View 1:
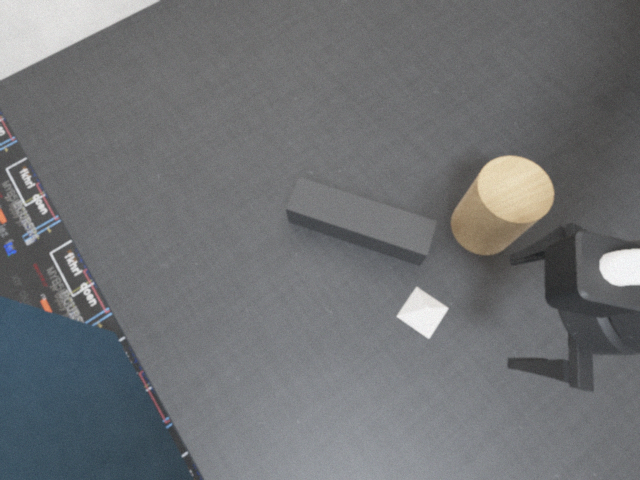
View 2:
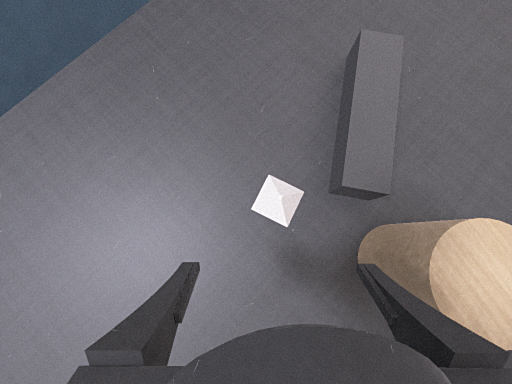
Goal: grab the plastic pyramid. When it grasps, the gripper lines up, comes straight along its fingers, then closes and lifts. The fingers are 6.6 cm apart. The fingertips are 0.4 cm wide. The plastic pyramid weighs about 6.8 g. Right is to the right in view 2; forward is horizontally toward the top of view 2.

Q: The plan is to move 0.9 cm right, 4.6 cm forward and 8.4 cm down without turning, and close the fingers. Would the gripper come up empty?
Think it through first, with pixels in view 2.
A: Open fingertips: (237, 192) and (318, 193)
Their height above the table: 1.1 cm
Way in: clear.
The fingers overlap it by 0.9 cm from their tips.
They meet a corner or a slope.
That's too steep for friction to hold.
Answer: Yes

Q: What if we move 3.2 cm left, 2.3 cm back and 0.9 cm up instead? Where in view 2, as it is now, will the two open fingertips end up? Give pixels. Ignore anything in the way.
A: (105, 333) and (284, 335)

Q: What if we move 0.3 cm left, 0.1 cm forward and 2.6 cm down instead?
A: (205, 256) and (329, 257)

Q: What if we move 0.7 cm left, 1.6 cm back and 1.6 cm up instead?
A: (167, 320) and (359, 321)
